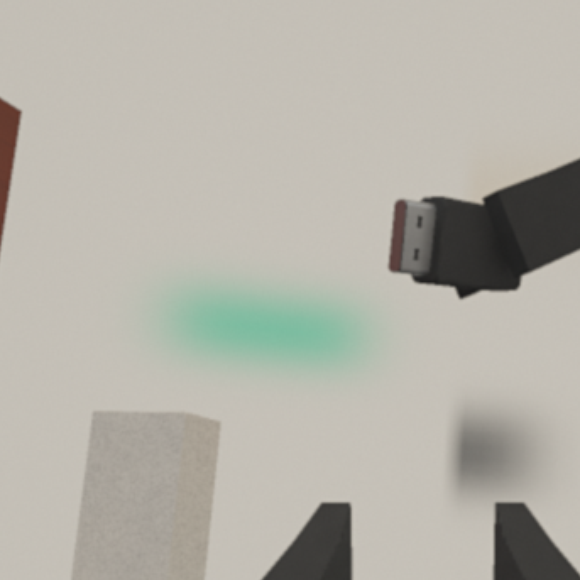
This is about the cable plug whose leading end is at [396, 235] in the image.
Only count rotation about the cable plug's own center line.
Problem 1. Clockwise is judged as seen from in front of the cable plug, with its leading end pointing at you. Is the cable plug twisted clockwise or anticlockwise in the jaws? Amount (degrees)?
19° clockwise
